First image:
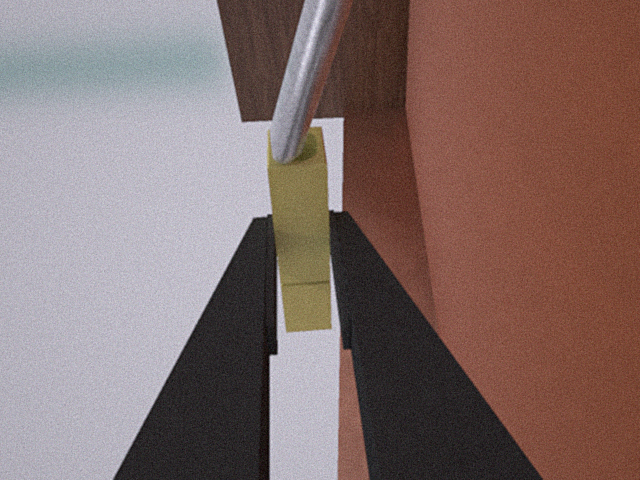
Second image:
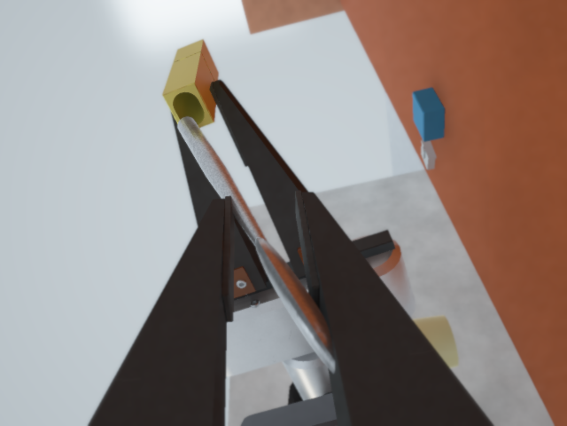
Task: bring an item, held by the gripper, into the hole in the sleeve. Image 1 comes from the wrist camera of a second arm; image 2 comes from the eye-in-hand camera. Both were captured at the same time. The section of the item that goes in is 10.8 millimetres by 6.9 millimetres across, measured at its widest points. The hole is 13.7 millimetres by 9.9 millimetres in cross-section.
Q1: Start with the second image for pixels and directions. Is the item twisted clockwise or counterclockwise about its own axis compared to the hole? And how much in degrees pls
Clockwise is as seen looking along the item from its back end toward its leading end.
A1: counterclockwise, 4°

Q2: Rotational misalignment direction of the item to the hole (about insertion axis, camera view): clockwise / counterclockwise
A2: counterclockwise

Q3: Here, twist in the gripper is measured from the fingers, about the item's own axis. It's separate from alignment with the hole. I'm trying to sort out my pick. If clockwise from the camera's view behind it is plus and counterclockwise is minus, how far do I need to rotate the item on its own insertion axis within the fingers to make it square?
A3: 22°

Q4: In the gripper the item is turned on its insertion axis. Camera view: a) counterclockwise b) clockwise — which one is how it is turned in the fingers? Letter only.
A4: a

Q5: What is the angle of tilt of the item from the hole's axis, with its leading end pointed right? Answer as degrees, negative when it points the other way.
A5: -18

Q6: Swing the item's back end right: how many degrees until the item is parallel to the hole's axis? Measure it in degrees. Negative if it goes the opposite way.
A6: -18

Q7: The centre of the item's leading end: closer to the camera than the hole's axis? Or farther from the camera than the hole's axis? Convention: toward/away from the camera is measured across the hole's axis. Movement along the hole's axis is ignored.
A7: farther

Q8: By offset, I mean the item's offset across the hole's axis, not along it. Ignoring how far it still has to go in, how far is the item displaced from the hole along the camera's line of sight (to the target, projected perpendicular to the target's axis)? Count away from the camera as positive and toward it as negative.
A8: +6.0 mm

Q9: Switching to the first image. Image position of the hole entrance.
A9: (295, 145)

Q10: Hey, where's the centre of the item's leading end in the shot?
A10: (281, 154)

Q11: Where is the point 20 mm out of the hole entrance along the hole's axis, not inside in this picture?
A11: (289, 60)

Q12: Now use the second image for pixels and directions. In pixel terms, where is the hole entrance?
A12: (188, 109)

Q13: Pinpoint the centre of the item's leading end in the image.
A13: (186, 125)

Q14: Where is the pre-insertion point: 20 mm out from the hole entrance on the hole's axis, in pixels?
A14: (184, 133)

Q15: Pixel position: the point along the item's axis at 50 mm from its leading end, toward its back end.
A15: (228, 191)

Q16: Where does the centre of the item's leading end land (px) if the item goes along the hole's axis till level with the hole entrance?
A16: (187, 124)

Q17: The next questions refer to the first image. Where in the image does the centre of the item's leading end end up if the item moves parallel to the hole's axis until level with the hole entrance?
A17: (281, 158)
